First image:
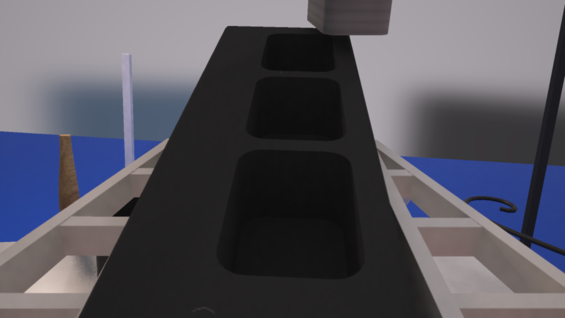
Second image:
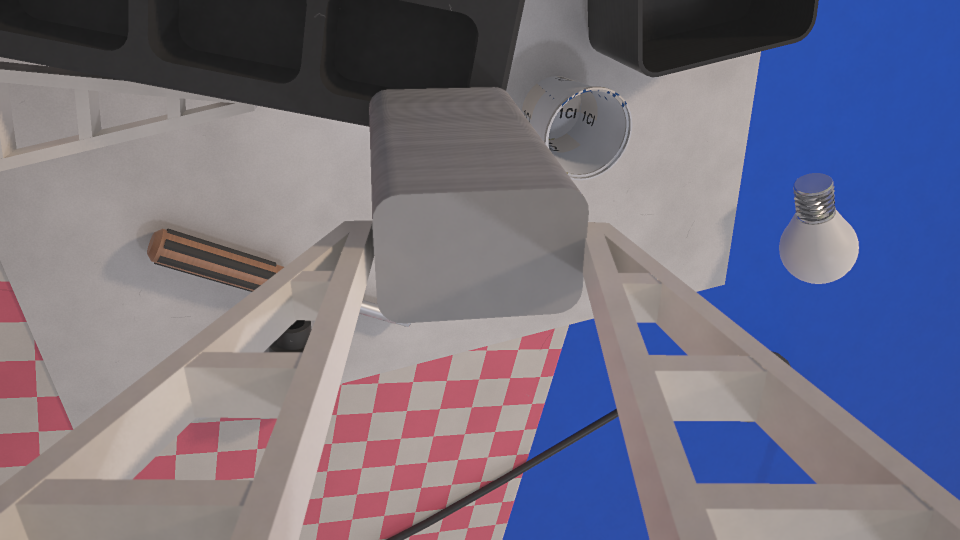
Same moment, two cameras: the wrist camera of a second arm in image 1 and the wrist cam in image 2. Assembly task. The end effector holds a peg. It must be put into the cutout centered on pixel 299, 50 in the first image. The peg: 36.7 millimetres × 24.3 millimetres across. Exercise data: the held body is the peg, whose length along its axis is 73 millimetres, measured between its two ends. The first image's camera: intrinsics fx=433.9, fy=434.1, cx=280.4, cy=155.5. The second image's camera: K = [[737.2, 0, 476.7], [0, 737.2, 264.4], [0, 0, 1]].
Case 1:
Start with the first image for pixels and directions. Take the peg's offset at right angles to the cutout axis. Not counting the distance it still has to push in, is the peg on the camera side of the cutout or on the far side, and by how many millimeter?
On the far side, 15.3 mm.
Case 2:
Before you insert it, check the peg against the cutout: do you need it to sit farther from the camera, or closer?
Closer
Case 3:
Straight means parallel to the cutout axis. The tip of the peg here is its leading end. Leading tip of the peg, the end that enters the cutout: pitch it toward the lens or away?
Away
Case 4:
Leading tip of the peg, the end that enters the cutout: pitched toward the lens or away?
Toward the lens
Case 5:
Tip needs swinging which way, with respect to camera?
Away from the camera.
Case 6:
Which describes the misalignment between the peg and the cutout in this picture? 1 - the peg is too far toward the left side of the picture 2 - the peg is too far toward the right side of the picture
2
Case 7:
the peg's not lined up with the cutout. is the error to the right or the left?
to the right
